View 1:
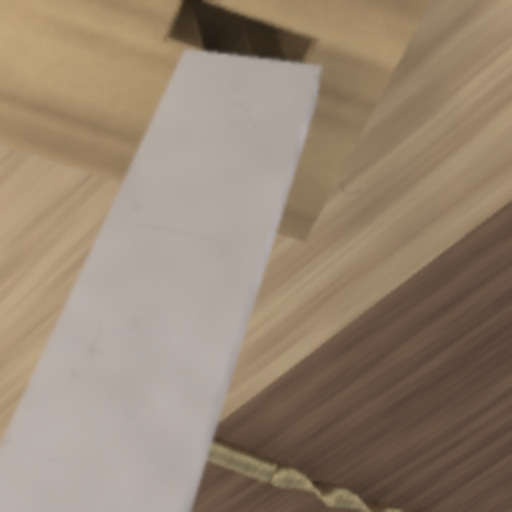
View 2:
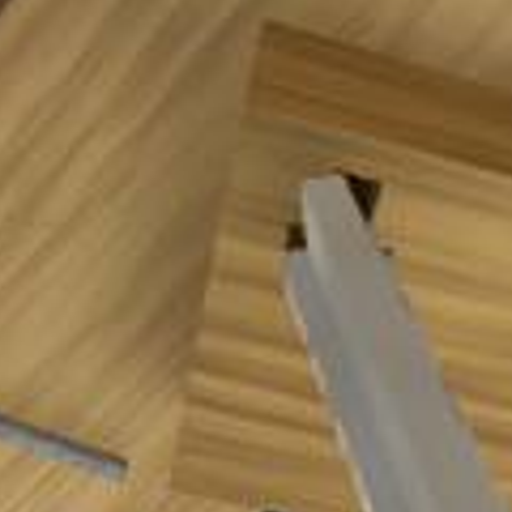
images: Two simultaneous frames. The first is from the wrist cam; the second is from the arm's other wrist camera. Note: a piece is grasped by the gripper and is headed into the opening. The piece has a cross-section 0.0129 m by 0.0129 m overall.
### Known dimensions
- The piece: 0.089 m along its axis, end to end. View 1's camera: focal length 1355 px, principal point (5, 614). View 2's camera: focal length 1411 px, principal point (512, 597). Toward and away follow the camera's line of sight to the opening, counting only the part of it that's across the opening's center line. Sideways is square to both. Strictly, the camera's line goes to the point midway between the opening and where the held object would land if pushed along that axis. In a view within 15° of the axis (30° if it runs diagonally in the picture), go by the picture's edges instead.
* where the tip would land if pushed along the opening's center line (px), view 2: (326, 209)
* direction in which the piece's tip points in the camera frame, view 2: [-0.29, -0.65, 0.70]
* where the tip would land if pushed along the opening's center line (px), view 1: (242, 105)
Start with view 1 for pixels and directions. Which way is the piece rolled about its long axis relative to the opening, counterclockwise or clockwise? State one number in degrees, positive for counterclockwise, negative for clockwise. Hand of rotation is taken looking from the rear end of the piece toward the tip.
18
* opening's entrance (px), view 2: (346, 222)
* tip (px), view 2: (325, 223)
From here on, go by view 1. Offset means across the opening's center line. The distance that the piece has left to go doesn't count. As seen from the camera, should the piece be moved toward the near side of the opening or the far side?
near
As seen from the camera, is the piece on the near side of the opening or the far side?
far
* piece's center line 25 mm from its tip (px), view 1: (194, 257)
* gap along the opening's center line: 3 mm
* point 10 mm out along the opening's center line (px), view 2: (340, 268)
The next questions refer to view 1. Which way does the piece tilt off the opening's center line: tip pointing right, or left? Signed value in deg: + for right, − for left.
17
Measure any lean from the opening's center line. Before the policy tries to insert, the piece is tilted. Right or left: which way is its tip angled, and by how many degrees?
Right, 17 degrees
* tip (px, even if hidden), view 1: (246, 118)
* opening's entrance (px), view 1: (221, 85)
